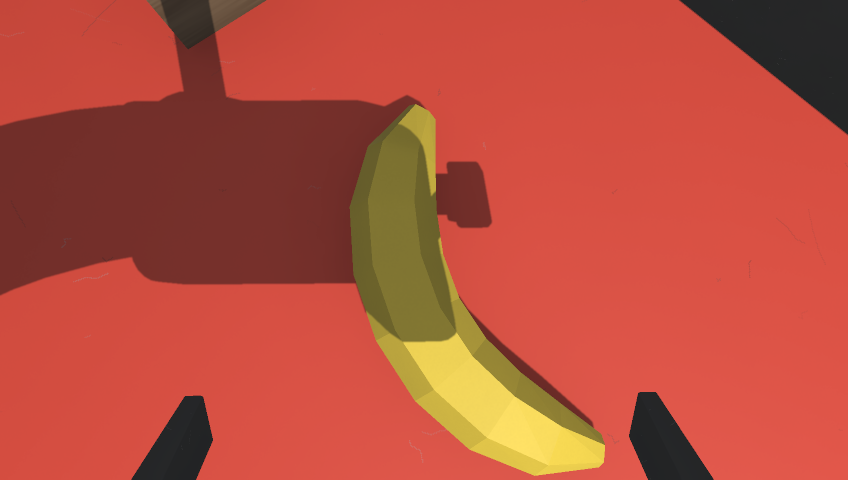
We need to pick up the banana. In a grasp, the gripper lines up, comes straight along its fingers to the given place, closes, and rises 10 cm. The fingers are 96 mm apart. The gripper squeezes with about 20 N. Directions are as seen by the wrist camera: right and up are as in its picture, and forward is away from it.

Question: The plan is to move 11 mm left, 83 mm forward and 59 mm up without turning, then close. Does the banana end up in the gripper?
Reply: Yes

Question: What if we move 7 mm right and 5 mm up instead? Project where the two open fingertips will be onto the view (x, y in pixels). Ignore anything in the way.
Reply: (241, 396) and (666, 393)

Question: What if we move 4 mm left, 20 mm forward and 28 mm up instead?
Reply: (222, 286) and (590, 284)

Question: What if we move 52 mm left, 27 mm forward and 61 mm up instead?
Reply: (55, 164) and (407, 162)

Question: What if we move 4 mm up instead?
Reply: (208, 401) and (633, 397)

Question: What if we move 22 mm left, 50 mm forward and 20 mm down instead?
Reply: (198, 431) and (503, 428)

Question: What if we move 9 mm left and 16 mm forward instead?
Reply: (198, 398) and (575, 395)
